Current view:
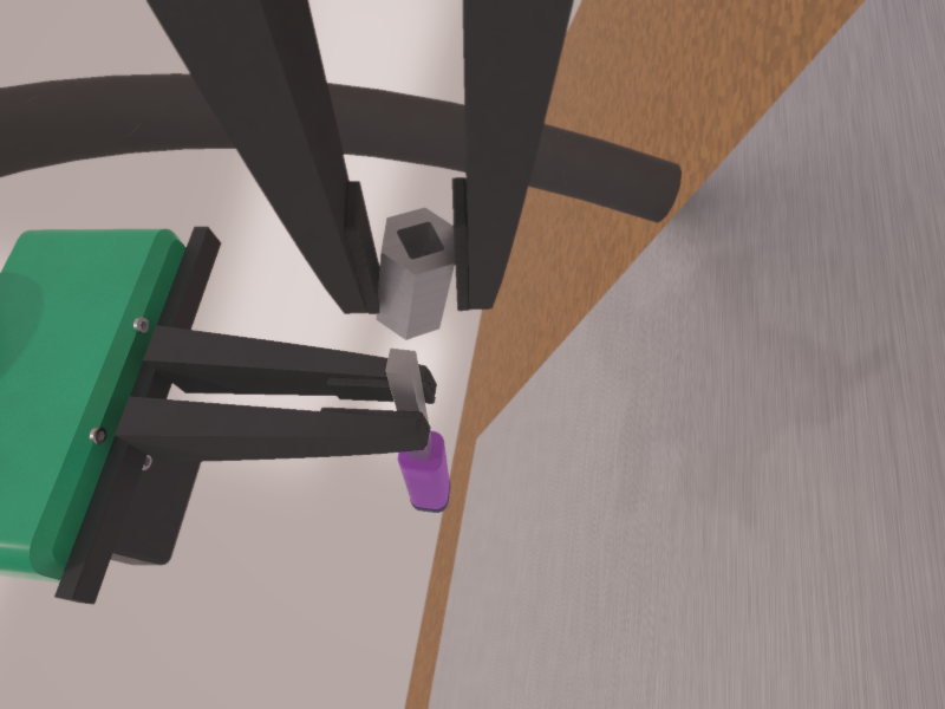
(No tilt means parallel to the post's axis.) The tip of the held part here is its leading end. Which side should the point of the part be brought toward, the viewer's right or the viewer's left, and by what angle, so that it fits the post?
The viewer's right, 9°
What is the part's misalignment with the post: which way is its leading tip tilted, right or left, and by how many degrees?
Left, 9 degrees
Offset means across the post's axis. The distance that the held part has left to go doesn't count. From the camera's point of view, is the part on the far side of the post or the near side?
The far side
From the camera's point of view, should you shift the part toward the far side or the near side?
The near side
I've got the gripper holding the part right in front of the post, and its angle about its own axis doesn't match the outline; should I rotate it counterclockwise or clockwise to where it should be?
Rotate it 33° clockwise.
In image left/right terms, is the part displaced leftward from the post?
No
